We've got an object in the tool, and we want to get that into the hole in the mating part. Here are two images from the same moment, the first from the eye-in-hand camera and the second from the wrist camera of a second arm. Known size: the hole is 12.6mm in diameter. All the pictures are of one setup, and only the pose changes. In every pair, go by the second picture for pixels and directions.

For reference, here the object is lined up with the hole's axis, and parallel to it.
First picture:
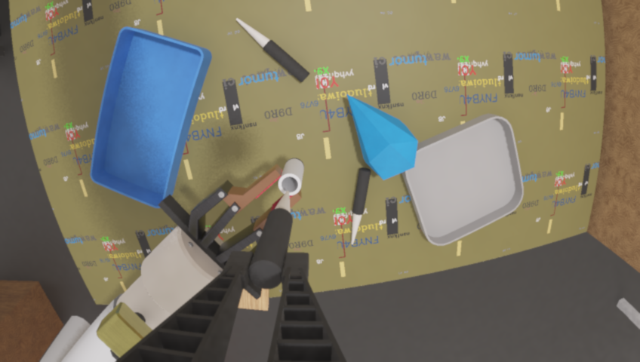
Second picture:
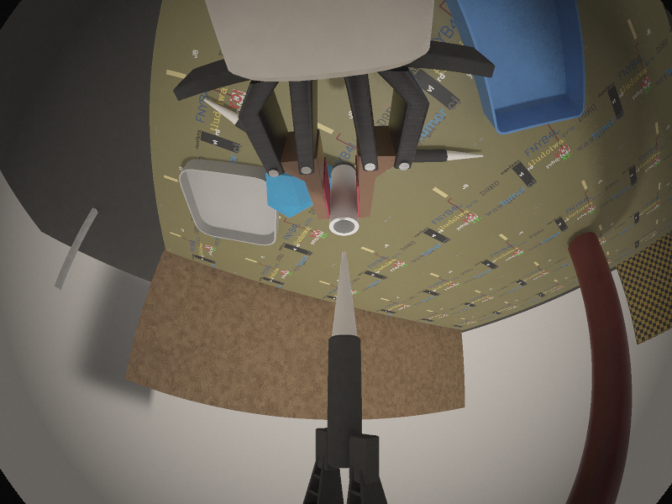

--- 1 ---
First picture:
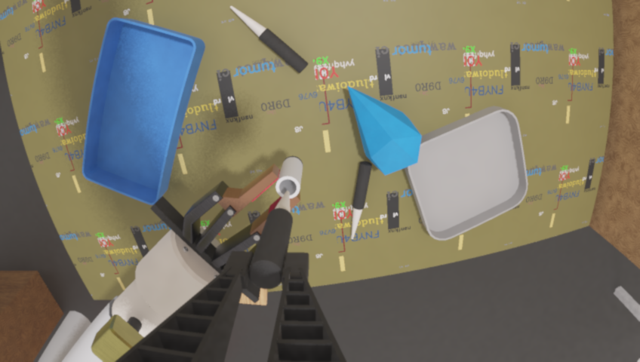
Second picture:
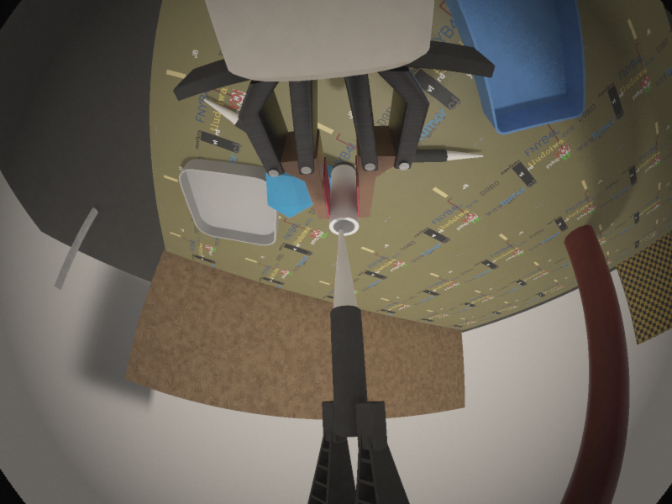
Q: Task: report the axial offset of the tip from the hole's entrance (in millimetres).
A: 3.7

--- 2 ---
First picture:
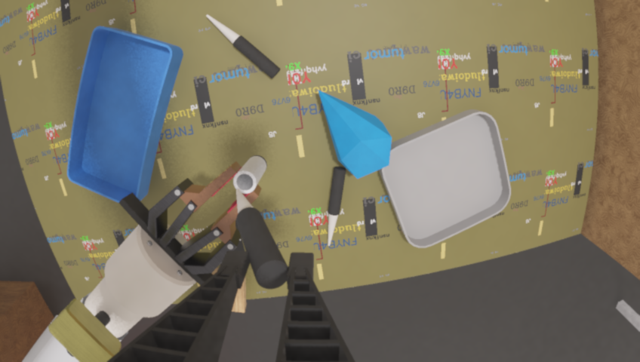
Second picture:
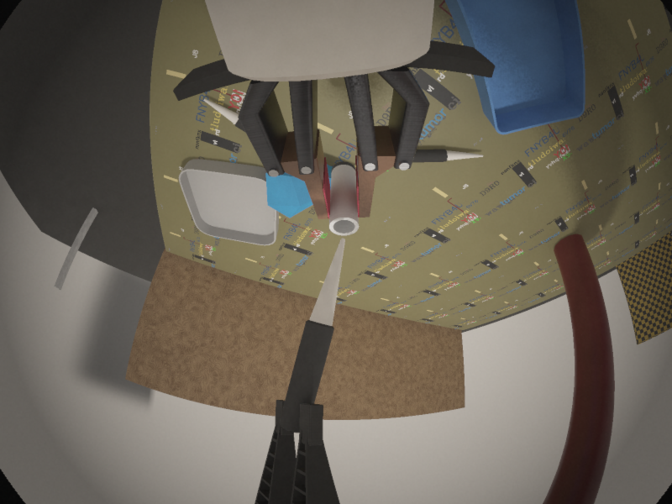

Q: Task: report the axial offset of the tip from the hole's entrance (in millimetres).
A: 11.2
